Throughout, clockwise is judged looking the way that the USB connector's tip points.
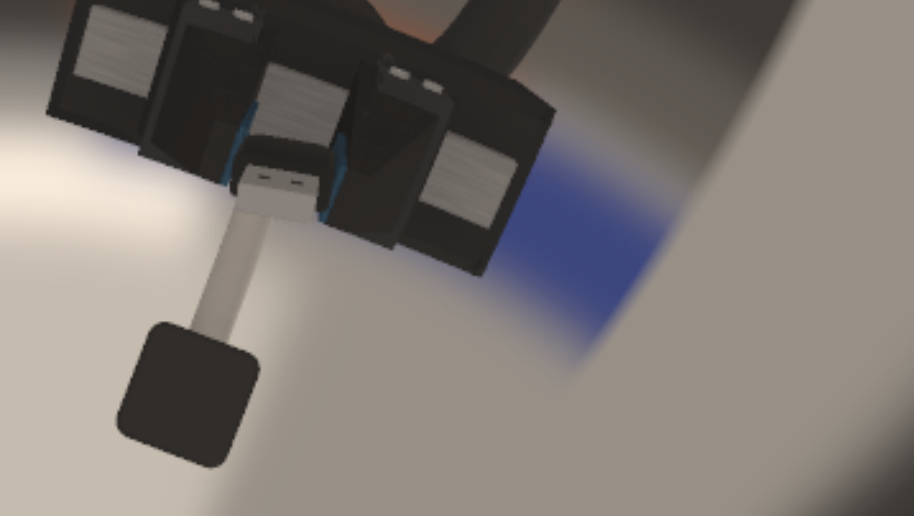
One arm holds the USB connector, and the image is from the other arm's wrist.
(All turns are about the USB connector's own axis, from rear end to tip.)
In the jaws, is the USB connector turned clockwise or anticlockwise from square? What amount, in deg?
11.3° clockwise
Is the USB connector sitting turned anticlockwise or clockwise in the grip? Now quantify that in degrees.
11.3° clockwise
